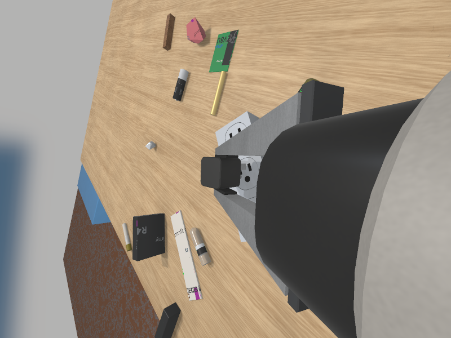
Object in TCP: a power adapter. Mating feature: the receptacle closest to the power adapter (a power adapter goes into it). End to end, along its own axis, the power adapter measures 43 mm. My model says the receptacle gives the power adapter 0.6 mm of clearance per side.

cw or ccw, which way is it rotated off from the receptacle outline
cw
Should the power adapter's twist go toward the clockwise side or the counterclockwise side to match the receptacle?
counterclockwise
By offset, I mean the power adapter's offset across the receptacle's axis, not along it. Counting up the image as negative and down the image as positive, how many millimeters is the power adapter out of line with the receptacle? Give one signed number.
-2 mm
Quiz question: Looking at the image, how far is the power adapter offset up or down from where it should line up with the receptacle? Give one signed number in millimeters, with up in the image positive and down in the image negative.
+2 mm
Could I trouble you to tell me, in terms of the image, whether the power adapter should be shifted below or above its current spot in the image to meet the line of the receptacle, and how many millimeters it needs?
Below, 2 mm
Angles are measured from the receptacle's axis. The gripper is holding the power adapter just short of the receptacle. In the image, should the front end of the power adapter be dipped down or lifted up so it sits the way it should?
down
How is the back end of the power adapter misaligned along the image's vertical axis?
Tilted down
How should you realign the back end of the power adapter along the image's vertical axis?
Tilt it up
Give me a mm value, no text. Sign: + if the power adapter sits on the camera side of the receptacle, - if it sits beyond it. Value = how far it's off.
-4
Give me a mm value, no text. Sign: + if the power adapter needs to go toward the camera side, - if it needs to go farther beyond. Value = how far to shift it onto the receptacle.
4
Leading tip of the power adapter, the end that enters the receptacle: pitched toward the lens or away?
Toward the lens
